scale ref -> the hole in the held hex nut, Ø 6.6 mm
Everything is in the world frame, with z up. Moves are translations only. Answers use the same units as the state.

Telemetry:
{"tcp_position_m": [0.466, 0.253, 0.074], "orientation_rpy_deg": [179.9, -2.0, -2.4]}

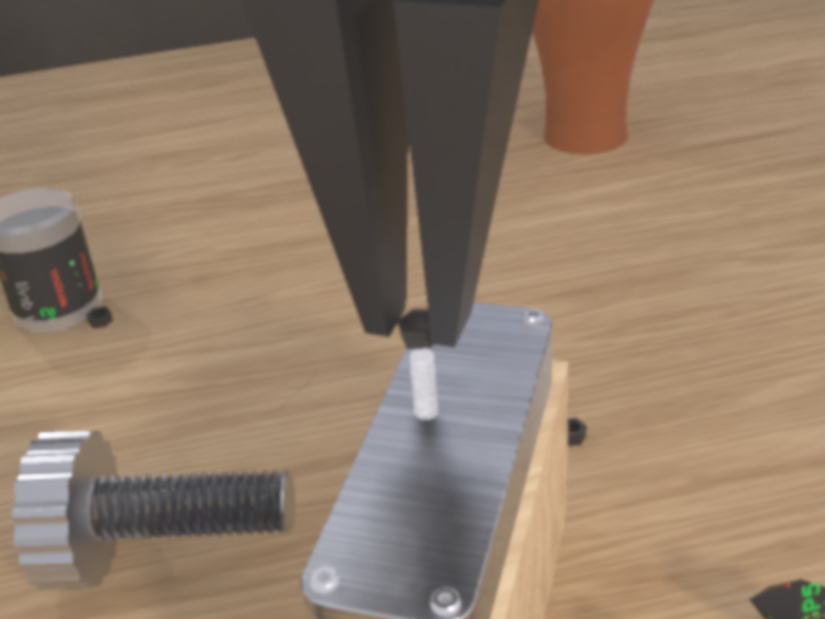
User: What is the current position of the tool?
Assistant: [0.466, 0.253, 0.074]
